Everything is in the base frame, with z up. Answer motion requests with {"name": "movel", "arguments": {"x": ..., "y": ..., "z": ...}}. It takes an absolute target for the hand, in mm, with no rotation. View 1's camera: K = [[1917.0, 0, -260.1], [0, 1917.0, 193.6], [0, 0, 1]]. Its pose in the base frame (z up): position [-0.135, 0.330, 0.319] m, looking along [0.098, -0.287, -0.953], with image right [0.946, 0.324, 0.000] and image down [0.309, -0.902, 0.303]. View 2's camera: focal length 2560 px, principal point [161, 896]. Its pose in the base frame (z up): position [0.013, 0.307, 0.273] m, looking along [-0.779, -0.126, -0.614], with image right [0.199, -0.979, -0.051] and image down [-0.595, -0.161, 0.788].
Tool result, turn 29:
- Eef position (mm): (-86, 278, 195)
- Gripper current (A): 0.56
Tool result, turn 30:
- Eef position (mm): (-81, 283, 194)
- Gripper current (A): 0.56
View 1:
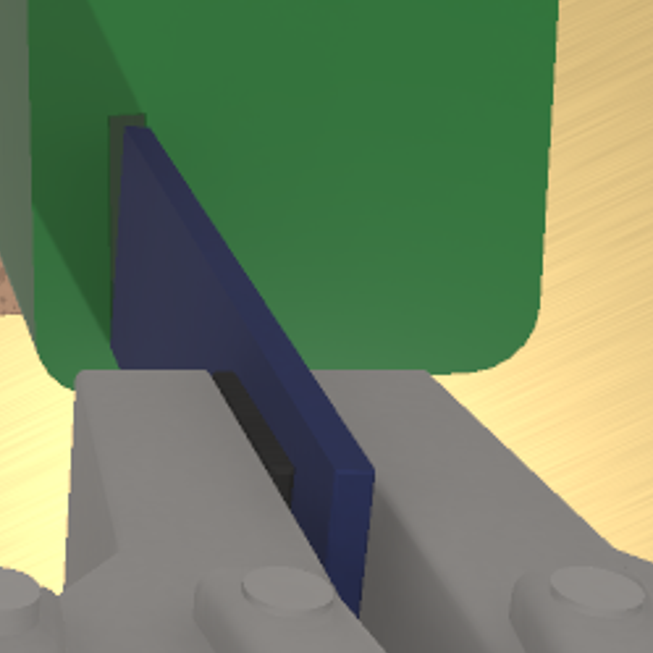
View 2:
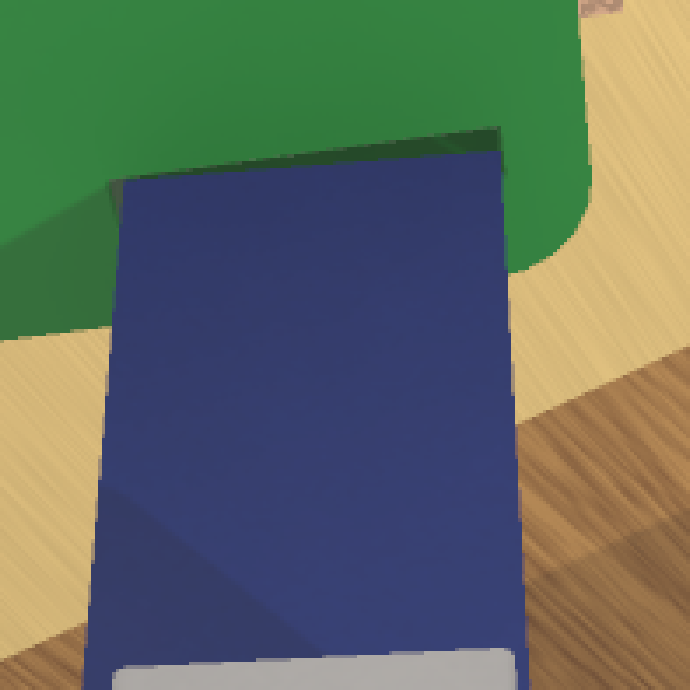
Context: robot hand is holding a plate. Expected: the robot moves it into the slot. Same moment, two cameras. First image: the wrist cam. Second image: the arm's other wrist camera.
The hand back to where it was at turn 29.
{"name": "movel", "arguments": {"x": -86, "y": 278, "z": 195}}
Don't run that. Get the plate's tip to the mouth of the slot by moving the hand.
{"name": "movel", "arguments": {"x": -81, "y": 283, "z": 194}}
